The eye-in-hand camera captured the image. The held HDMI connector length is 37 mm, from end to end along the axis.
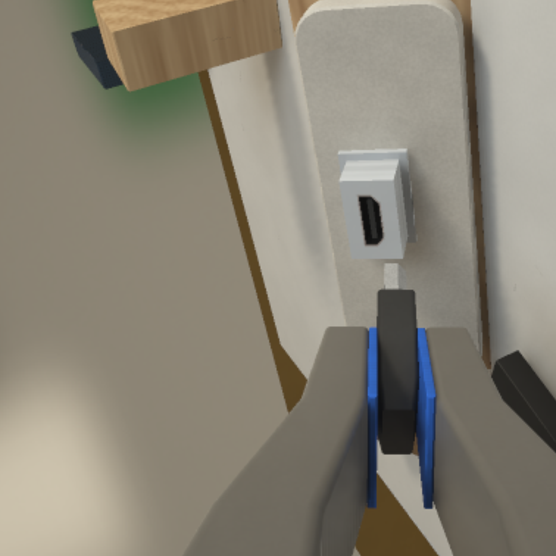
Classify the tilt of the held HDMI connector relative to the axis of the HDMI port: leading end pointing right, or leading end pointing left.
Left
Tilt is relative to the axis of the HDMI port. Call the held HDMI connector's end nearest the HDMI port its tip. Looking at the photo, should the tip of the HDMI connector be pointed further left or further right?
It should be pointed further right.
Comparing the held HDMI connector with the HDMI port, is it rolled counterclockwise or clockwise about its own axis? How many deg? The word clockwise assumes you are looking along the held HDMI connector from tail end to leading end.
Clockwise, 7.7°
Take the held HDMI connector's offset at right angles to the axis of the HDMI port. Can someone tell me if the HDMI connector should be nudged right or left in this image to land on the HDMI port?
It should be nudged left.
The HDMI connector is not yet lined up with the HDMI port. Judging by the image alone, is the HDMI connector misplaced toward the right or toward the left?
Toward the right
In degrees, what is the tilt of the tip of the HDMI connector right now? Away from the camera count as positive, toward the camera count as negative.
-3.3°
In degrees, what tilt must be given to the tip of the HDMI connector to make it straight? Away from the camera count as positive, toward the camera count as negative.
+3.3°
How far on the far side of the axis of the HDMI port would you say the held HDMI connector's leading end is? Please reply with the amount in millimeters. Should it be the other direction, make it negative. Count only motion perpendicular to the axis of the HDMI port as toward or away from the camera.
-5.6
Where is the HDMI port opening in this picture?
x=371, y=220
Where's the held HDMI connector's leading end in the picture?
x=394, y=287
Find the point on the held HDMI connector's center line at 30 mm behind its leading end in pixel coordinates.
x=397, y=401
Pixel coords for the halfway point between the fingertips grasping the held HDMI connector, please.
x=396, y=375
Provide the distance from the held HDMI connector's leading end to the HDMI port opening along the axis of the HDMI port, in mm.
29.8 mm
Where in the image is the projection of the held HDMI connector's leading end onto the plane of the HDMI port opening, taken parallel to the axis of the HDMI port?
x=411, y=211
